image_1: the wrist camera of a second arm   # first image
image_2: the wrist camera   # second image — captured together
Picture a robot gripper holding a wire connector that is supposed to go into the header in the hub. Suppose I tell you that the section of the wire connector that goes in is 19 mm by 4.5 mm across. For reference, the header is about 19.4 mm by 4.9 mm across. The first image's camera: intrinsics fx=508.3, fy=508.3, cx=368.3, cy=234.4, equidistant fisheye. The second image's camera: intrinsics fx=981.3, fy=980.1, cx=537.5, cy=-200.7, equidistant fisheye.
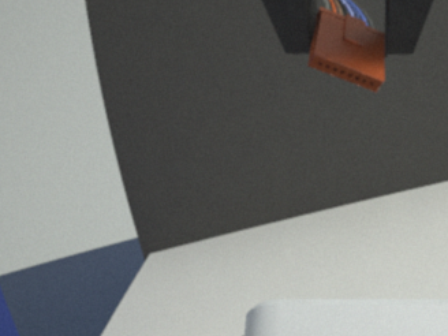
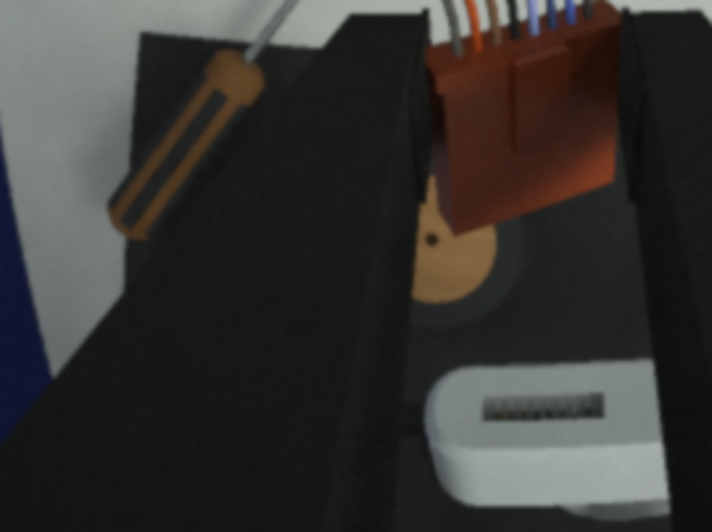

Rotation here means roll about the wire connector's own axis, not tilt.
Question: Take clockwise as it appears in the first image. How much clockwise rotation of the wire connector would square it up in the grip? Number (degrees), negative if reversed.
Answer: -27
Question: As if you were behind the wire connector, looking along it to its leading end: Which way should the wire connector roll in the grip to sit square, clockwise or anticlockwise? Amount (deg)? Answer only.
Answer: 27 degrees clockwise
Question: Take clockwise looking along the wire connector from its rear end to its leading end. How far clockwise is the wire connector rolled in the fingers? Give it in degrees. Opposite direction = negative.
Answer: -27
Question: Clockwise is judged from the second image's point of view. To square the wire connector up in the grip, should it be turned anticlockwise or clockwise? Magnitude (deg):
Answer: 27 degrees clockwise
